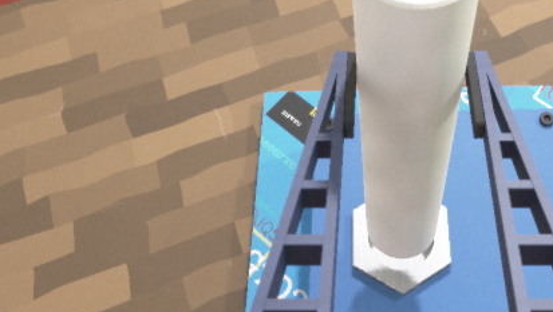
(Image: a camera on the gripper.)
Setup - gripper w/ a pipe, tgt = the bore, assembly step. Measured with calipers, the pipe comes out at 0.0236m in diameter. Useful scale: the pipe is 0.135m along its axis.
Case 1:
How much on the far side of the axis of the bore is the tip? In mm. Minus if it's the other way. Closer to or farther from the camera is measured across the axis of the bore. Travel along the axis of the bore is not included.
-3.1

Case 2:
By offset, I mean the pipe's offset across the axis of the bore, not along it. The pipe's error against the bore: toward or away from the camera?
Toward

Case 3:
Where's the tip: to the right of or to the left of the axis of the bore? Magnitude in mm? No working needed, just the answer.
0.1 mm left

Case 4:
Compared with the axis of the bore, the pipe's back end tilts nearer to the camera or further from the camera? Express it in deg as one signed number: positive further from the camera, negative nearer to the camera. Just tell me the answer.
0
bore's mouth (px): x=401, y=235
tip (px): x=401, y=222
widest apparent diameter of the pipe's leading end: 71 px
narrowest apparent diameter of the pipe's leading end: 69 px
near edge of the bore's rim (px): x=399, y=269
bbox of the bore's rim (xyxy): [368, 203, 434, 269]
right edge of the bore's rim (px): x=434, y=237
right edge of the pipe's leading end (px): x=437, y=225
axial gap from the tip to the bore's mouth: 21.7 mm
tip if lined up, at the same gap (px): x=402, y=213
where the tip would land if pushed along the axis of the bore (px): x=400, y=243
